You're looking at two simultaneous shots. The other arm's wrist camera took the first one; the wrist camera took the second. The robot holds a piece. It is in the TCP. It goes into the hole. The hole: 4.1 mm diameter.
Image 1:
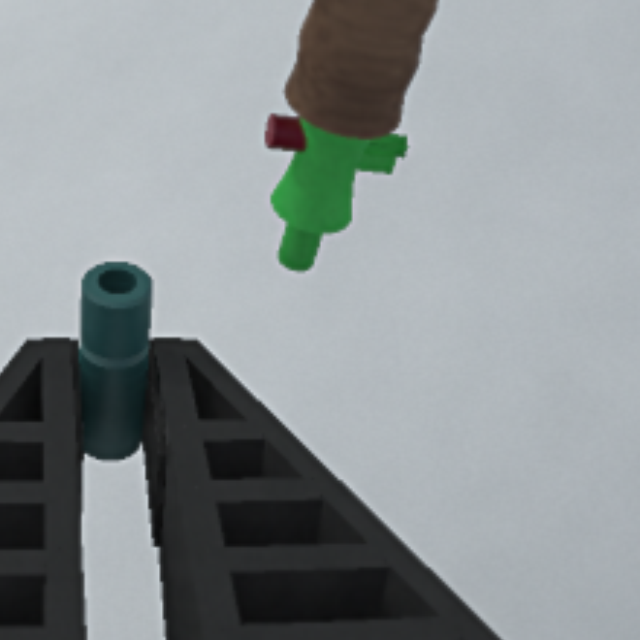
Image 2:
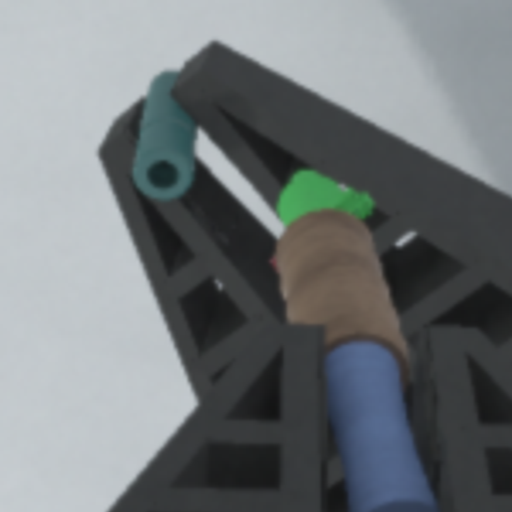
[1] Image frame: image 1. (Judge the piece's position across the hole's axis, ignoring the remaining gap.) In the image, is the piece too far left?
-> No

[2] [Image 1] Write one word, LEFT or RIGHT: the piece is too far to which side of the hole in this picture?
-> RIGHT

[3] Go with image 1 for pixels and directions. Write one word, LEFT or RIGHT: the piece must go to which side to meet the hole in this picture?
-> LEFT

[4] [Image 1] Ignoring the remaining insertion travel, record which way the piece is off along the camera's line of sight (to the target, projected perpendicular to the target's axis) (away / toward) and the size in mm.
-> Toward, 5.8 mm

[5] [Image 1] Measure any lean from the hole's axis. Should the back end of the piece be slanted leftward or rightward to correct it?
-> It should be slanted leftward.

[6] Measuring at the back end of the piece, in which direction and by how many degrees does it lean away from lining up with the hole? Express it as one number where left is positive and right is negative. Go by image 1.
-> -8°

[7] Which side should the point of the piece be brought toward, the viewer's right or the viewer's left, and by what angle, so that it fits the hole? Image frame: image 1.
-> The viewer's right, 8°
